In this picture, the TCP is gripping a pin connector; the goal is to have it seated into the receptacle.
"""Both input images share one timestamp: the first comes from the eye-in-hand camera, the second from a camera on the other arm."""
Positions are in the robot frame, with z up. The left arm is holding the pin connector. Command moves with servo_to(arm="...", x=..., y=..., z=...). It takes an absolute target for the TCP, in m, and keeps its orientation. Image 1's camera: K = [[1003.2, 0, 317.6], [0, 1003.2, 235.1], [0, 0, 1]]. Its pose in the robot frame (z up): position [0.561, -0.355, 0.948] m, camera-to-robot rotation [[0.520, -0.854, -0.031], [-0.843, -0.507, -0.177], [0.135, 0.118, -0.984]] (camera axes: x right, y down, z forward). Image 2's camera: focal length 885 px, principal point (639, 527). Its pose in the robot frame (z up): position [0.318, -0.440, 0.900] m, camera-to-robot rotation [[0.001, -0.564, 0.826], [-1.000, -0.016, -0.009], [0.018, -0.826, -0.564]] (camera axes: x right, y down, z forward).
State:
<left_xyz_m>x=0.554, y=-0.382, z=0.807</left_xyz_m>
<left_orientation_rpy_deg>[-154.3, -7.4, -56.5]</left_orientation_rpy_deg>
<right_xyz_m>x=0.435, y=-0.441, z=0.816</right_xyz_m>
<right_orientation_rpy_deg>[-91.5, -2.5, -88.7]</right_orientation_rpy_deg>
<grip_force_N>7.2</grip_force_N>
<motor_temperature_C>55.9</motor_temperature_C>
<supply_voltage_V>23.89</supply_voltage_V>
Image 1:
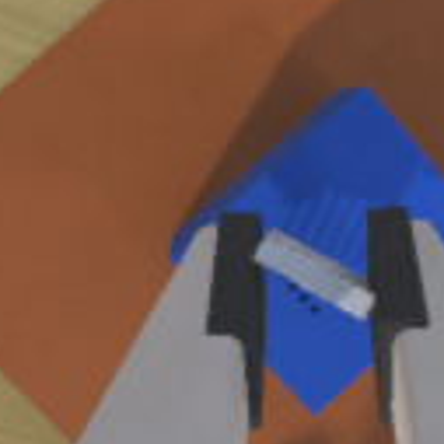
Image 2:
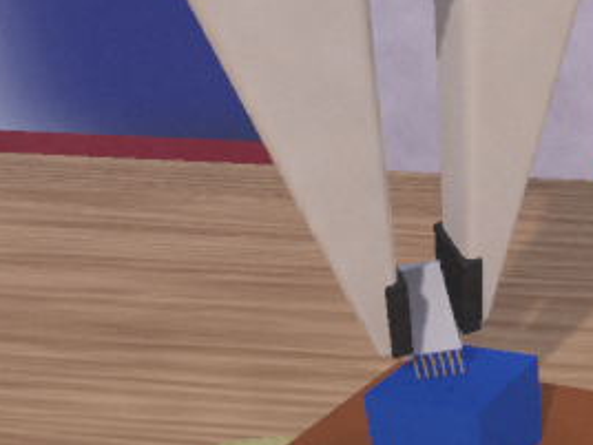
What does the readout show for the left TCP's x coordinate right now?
0.554 m
